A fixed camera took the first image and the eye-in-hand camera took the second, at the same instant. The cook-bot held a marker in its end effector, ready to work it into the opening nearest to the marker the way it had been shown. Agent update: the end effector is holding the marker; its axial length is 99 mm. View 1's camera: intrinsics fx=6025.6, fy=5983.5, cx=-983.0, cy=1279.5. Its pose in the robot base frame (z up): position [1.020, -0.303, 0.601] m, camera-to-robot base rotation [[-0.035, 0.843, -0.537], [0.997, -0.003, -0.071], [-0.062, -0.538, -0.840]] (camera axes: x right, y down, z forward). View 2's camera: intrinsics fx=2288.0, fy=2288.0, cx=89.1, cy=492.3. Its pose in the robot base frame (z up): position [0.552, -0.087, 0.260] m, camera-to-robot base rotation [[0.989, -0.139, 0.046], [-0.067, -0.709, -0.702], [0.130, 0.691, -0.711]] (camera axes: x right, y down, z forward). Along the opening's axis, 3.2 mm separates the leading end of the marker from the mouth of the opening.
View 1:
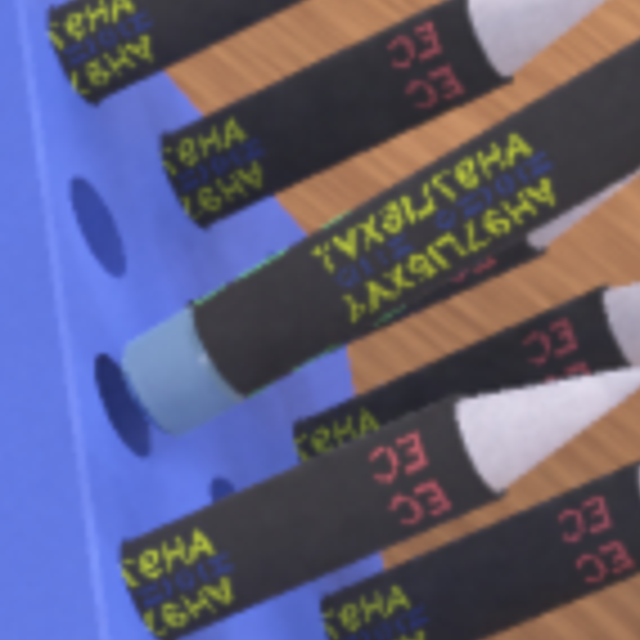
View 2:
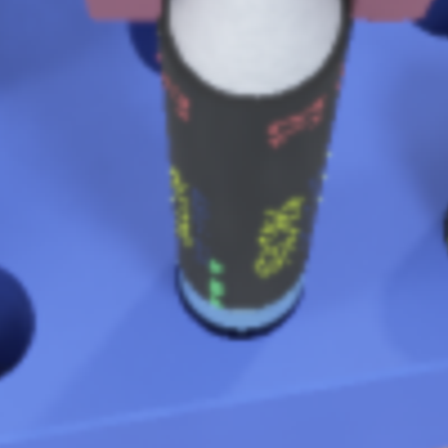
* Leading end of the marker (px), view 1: (148, 393)
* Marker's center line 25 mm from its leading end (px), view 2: (244, 209)
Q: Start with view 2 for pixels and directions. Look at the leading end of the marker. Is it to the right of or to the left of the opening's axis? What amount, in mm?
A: 0.0 mm
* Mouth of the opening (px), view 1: (122, 405)
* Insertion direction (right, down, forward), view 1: [-0.79, 0.33, 0.51]
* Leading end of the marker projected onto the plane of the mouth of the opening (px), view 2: (240, 277)
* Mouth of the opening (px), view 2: (240, 277)
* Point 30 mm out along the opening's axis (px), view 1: (370, 291)
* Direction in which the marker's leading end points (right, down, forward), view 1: [-0.73, 0.42, 0.54]
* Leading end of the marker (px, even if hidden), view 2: (241, 267)
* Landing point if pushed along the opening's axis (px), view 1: (122, 405)
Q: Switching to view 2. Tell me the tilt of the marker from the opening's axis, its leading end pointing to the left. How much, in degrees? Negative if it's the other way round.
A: -1
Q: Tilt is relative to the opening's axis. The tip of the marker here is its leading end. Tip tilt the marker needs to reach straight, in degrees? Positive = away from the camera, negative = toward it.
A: -6°
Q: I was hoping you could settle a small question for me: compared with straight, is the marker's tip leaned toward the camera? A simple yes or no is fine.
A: No
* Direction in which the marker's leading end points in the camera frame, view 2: [0.06, 0.10, 0.99]
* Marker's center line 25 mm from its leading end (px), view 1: (342, 279)
